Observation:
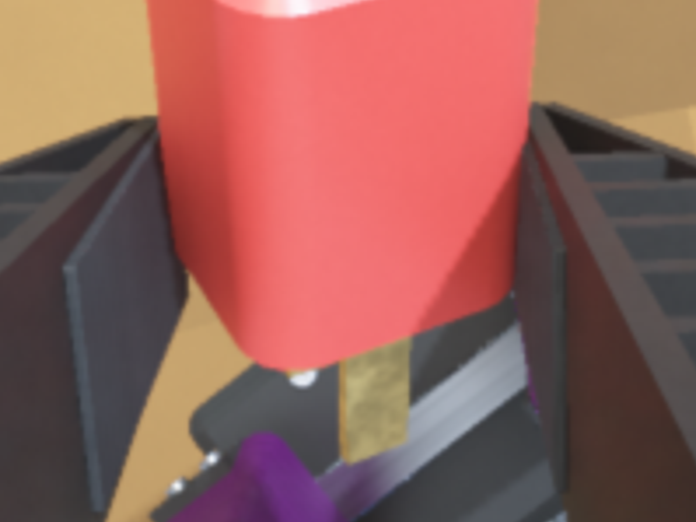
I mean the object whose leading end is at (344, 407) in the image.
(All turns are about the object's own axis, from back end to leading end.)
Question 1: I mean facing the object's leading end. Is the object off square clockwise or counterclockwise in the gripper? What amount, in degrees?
Clockwise, 27 degrees
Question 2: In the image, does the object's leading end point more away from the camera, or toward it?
Away
